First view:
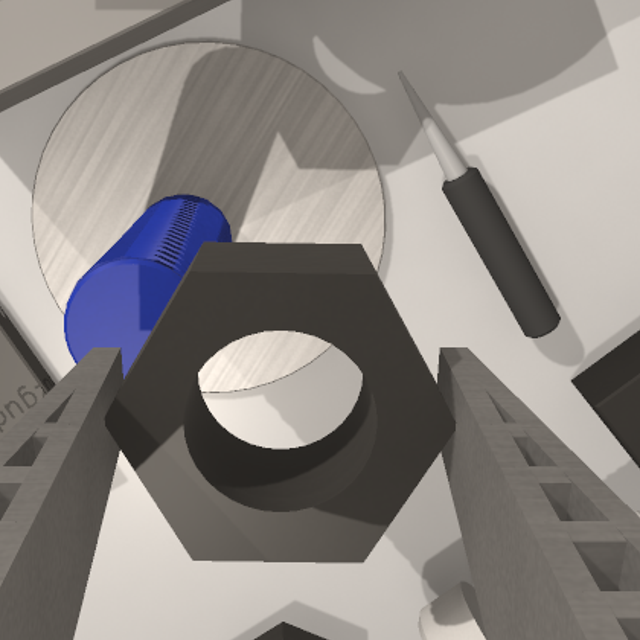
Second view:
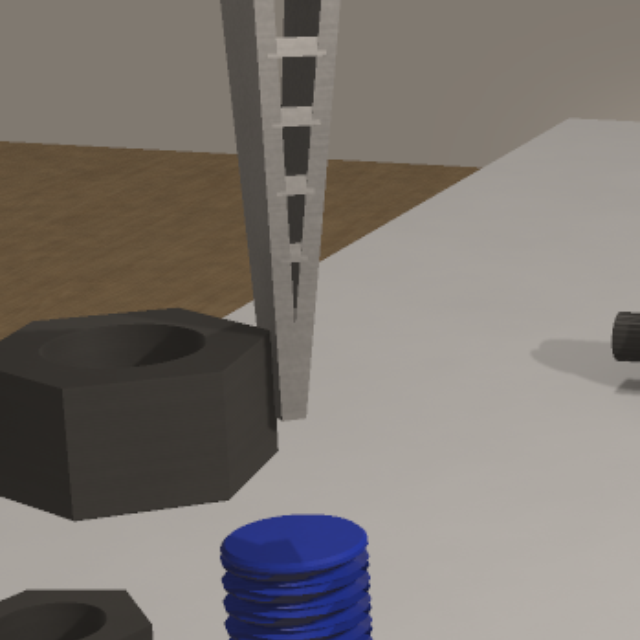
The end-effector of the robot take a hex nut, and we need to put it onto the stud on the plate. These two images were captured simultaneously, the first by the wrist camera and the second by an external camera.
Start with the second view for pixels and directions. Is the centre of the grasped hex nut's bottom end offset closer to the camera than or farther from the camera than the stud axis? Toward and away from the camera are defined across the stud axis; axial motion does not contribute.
Closer
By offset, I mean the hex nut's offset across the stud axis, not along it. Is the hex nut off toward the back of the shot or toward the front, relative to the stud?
Toward the front
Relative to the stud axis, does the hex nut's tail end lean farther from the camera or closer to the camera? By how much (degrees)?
0°
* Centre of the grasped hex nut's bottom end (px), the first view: (280, 372)
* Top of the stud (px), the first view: (134, 330)
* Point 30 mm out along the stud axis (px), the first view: (98, 393)
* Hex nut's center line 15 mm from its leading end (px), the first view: (280, 408)
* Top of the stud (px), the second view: (294, 538)
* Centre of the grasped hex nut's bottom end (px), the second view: (133, 470)
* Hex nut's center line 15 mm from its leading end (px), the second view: (126, 379)
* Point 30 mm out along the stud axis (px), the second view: (284, 361)
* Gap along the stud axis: 14.3 mm
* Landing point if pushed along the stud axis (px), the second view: (140, 556)
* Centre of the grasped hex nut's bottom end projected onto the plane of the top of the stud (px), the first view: (280, 344)
